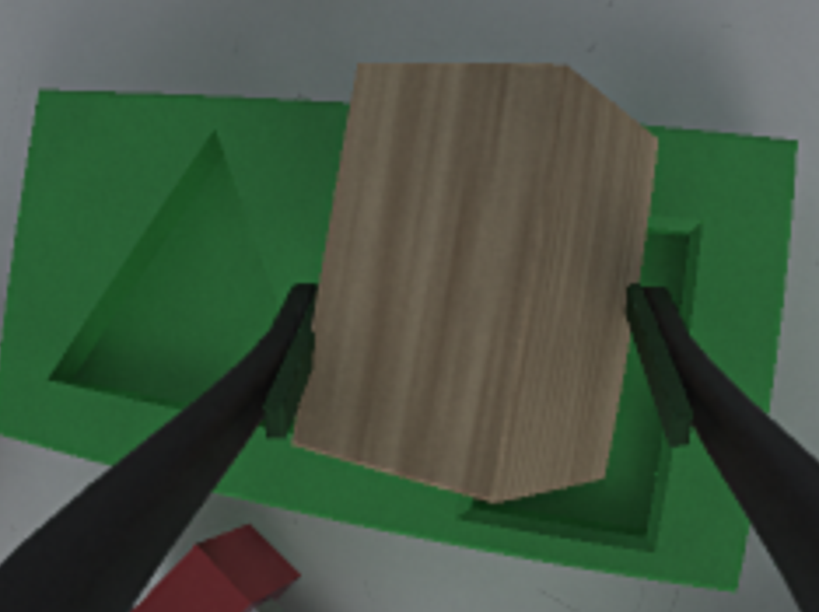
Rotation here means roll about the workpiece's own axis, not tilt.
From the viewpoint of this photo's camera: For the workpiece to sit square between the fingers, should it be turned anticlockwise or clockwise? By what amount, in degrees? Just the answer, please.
10° anticlockwise

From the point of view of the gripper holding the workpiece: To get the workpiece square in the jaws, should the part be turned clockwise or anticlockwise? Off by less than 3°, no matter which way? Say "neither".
anticlockwise

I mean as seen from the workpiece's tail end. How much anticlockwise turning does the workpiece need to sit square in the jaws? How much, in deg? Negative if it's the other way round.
+10

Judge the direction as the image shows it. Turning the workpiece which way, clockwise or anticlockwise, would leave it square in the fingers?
anticlockwise
